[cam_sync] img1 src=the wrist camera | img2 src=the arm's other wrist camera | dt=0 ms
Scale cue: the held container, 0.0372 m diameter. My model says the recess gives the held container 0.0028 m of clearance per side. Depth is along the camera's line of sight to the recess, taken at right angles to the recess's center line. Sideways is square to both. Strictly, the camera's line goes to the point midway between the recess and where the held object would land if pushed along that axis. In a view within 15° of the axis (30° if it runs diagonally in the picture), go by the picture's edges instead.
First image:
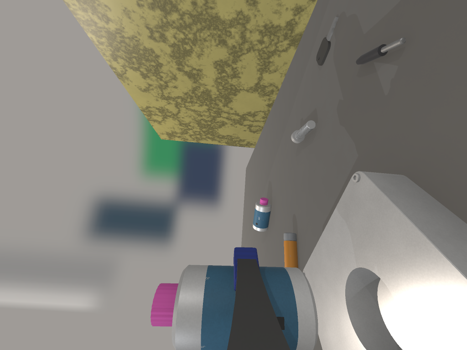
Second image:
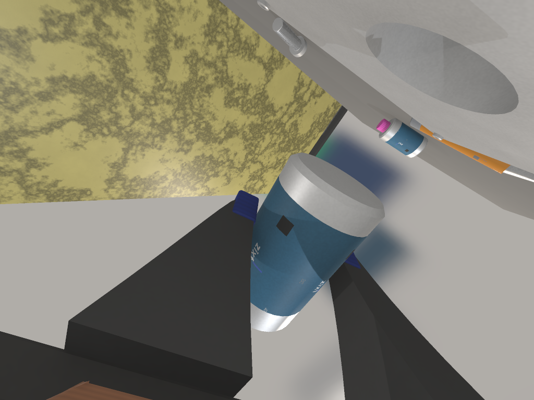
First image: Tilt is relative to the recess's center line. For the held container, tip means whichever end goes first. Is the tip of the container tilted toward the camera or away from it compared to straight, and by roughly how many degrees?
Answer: Toward the camera, 2°
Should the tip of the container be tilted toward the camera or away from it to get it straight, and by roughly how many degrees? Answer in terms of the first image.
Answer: Away from the camera, 2°
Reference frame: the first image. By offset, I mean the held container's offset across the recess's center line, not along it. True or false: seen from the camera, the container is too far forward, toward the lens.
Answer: True
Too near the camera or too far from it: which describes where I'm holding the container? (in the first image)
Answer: Too near the camera.
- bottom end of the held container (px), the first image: [303, 306]
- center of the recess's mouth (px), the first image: [369, 310]
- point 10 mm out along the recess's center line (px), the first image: [351, 309]
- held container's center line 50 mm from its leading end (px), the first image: [209, 304]
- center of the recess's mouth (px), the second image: [430, 72]
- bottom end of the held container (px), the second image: [339, 178]
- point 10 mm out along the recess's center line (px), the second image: [403, 106]
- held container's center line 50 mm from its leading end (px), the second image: [272, 272]
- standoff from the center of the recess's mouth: 38 mm
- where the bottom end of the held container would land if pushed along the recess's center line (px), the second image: [427, 67]
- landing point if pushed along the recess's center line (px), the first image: [372, 310]
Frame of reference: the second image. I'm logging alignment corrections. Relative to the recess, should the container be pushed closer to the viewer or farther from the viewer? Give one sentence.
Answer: It should be pushed farther from the viewer.
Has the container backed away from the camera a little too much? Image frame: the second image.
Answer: No
